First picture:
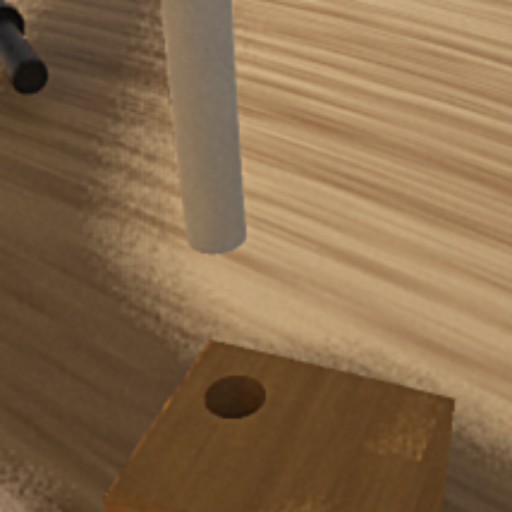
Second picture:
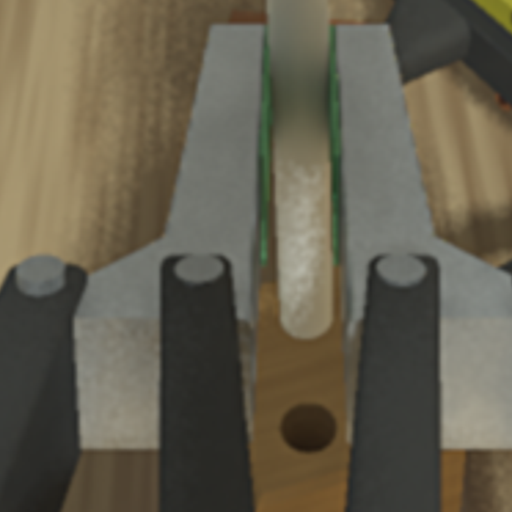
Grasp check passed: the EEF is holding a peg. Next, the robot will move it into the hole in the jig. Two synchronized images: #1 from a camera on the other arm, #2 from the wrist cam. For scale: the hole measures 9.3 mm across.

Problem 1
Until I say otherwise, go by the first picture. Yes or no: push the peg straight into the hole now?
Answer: Yes. It's lined up and straight, so guide it straight in.
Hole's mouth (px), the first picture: (234, 396)
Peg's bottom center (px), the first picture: (216, 237)
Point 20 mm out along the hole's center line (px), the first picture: (222, 290)
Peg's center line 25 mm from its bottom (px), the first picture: (200, 55)
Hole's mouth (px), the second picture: (308, 427)
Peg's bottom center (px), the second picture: (306, 317)
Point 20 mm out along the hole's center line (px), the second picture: (307, 350)
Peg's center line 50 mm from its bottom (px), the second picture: (299, 77)
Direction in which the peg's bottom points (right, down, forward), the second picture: [0.02, 0.80, 0.59]
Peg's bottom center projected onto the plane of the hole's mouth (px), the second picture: (307, 428)
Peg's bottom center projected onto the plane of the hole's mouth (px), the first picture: (234, 395)
